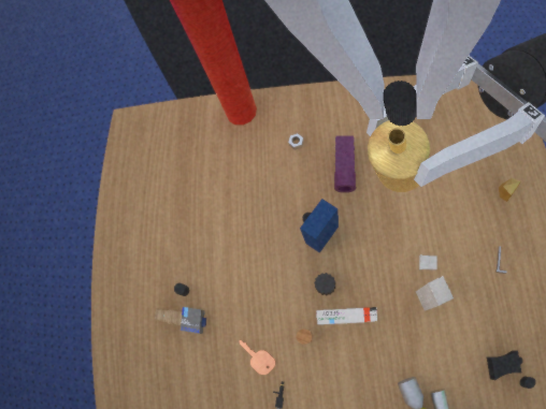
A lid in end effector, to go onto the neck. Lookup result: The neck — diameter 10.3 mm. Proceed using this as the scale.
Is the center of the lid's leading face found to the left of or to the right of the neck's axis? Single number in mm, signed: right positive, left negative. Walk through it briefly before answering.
Leading end at (401, 111), neck at (396, 136)
Gap along the axis ≈ 26.2 mm
Pushed straight on, it lands at (403, 127)
Its miss has a component of 7.9 px right
Scale that way ≈ 1.78 px/mm
Offset = 7.9 / 1.78 = 4.4 mm
Final answer: 4.4

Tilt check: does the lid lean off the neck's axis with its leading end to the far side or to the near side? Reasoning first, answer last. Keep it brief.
If it were straight, the lid would be seen about 20° from end-on
It's seen about 27° from end-on
Its tail end leans 27 - 20 = 7° to the far side, so its leading end points to the near side
Final answer: Near side

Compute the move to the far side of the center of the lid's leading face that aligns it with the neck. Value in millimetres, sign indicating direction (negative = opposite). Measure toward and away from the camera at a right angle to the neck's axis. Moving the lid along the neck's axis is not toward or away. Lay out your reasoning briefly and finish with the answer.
Leading end at (401, 111), neck at (396, 136)
Gap along the axis ≈ 26.2 mm
Pushed straight on, it lands at (403, 127)
Its miss has a component of 7.8 px to the far side
Scale that way ≈ 1.7 px/mm
Offset = 7.8 / 1.7 = 4.6 mm
Final answer: -4.6

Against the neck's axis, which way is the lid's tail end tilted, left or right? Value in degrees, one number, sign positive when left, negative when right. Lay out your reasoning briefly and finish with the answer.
Leading end at (401, 111)
10 mm back along its center line: (400, 102)
If it were straight, that would be at (400, 104)
The difference has a component of 0.1 px left
At about 2.1 px/mm, that's 0.1 / 2.1 = 0.0 mm
Its tail end leans asin(0.0 / 10) = 0° that way
Final answer: 0

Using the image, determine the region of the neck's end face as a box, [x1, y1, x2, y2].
[387, 127, 405, 145]

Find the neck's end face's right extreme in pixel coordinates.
(405, 135)
